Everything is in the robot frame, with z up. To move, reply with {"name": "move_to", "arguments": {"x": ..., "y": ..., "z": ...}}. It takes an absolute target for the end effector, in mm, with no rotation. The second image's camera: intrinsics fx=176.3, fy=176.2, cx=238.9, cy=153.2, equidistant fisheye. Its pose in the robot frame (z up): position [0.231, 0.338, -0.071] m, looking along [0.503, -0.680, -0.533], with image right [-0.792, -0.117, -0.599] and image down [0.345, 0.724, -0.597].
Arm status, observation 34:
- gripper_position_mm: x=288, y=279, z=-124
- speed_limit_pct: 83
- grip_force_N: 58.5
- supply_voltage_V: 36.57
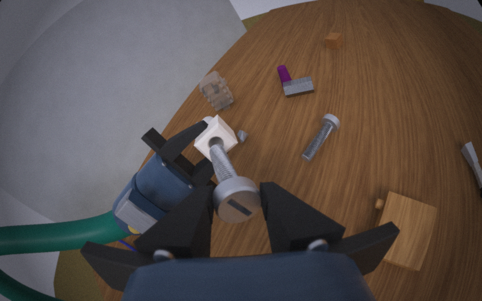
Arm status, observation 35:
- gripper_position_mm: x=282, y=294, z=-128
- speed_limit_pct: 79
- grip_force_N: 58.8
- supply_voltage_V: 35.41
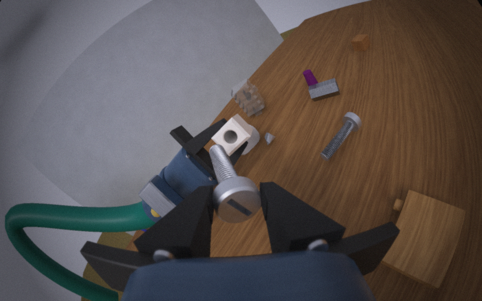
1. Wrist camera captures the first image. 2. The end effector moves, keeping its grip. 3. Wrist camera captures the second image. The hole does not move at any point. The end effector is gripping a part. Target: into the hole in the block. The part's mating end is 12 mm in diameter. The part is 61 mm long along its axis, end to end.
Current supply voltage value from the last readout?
35.41 V

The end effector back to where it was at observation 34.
{"name": "move_to", "arguments": {"x": 288, "y": 279, "z": -124}}

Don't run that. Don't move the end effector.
{"name": "move_to", "arguments": {"x": 282, "y": 294, "z": -128}}
